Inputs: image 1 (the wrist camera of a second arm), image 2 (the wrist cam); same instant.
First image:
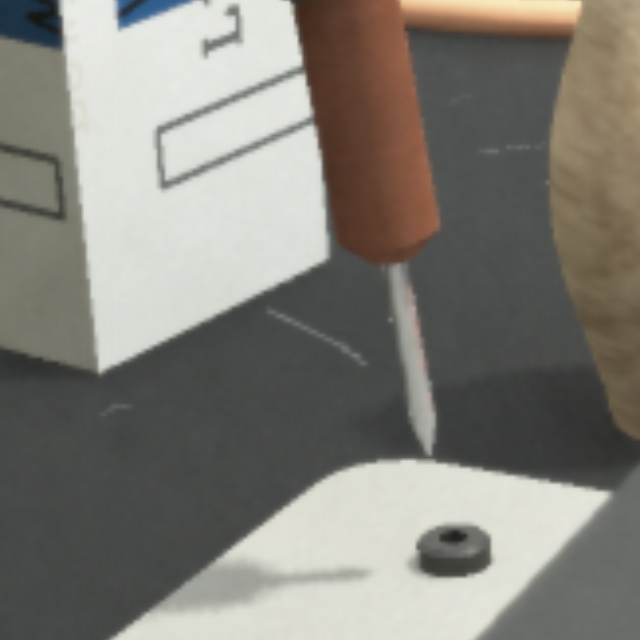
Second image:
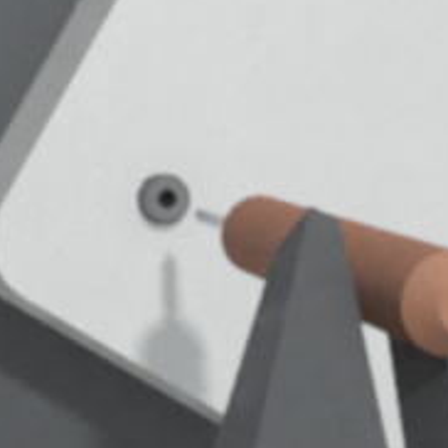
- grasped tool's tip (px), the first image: (429, 455)
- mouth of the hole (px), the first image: (453, 537)
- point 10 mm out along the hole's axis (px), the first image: (446, 419)
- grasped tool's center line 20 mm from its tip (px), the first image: (384, 210)
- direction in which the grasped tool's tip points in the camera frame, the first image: [0.09, 0.92, 0.39]
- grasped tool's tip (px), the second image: (195, 212)
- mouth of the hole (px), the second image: (167, 198)
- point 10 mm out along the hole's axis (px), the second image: (199, 199)
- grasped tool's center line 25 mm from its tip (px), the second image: (285, 244)
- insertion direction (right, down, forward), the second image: [-0.22, 0.04, 0.98]
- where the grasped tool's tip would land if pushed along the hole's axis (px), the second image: (172, 211)
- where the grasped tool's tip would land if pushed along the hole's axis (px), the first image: (435, 541)
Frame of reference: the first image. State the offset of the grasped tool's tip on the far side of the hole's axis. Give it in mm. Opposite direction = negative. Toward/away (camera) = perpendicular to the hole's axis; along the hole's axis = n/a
-0.5
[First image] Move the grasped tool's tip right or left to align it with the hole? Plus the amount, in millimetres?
1.4 mm right
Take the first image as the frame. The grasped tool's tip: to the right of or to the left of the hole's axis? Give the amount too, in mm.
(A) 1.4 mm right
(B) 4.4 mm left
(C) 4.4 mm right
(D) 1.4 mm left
D
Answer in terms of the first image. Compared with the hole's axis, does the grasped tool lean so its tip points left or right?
right
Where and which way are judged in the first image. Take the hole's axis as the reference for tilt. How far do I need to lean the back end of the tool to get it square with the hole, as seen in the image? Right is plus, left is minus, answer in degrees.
6°
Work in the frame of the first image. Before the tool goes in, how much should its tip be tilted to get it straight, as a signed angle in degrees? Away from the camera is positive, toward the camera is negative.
+2°
